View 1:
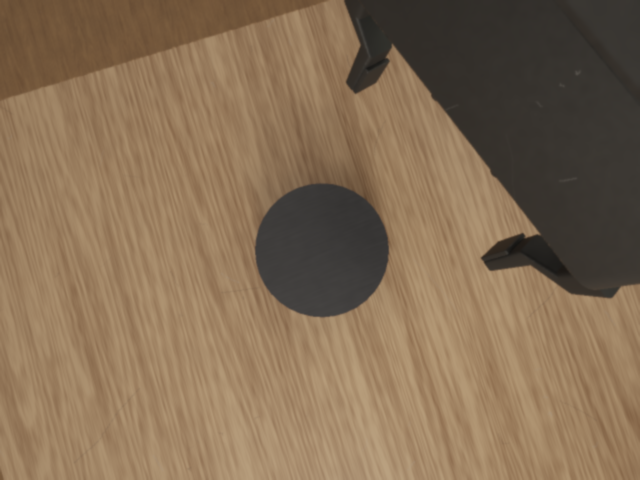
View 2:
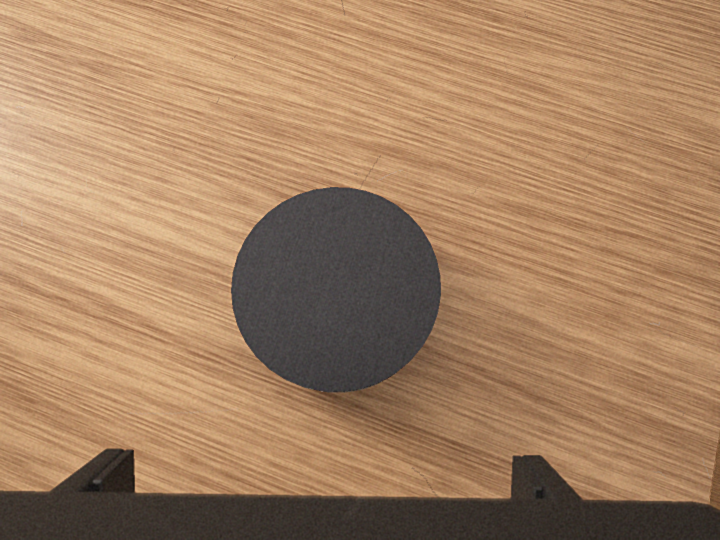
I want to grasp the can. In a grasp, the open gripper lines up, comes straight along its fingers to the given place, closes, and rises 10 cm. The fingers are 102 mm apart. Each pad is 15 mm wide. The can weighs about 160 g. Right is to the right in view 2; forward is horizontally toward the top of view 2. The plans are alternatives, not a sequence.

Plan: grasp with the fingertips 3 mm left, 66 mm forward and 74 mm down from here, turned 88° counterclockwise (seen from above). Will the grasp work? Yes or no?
Yes

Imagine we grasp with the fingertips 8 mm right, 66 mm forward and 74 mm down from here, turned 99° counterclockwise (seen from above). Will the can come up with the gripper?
Yes.

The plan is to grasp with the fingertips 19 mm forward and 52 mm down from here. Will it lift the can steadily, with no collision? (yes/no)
no
